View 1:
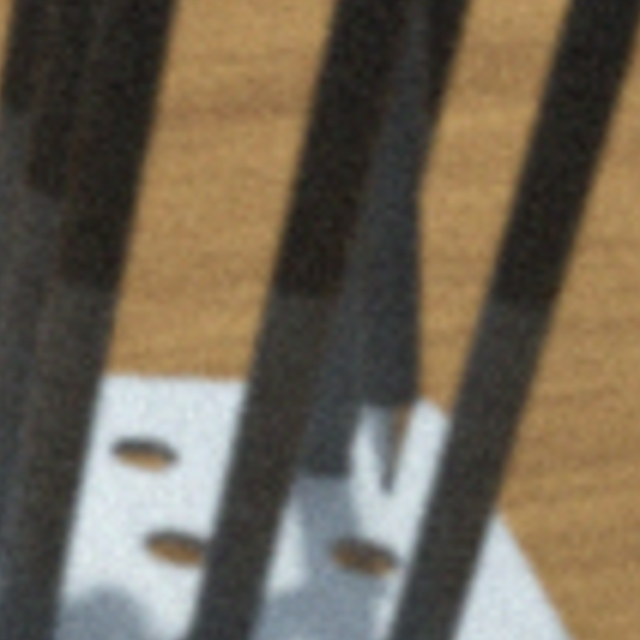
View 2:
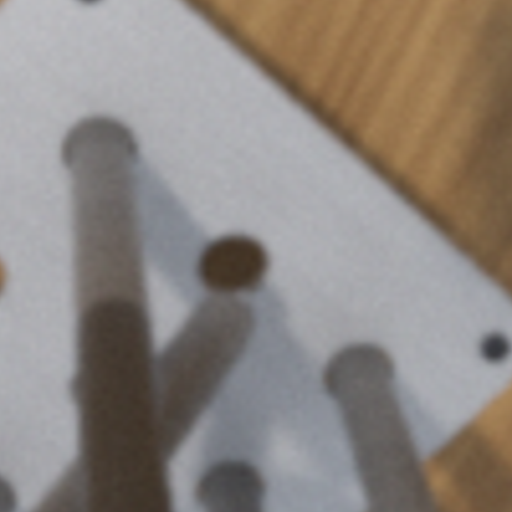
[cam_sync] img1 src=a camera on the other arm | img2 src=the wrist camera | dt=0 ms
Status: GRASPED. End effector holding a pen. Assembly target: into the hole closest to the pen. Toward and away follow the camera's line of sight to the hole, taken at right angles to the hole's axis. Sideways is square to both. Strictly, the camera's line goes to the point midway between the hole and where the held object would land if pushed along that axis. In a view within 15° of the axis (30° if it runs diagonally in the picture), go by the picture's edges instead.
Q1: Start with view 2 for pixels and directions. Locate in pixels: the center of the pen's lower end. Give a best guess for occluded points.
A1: [245, 292]
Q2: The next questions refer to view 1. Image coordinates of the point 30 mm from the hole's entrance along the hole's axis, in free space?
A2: [423, 339]
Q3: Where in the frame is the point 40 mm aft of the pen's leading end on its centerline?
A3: [389, 162]
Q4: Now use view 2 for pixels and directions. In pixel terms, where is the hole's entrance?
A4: [233, 267]
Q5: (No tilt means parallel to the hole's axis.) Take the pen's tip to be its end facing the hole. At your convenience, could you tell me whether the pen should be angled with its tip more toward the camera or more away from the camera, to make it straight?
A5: Toward
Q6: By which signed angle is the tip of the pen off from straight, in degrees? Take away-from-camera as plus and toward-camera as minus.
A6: +12°
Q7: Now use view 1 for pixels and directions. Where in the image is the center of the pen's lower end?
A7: [388, 496]
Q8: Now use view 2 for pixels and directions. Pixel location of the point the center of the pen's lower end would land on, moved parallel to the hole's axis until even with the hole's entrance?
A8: [238, 261]
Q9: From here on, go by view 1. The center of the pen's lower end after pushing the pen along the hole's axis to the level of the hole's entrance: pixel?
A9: [371, 556]
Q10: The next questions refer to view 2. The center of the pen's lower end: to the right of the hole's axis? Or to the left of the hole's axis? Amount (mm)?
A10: right, 0.7 mm
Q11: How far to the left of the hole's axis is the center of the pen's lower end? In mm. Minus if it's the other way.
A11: -0.7
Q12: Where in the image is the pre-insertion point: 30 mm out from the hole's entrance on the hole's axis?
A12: [261, 385]
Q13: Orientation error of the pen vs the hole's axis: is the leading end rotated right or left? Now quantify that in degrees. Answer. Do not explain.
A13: right, 16°
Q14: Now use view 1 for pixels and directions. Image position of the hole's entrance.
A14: [364, 556]
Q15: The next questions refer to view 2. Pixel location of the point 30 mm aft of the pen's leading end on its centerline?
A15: [181, 382]
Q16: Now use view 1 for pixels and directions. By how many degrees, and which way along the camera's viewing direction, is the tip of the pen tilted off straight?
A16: 15° toward the camera
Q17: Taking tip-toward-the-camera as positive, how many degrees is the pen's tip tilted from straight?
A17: 15 degrees
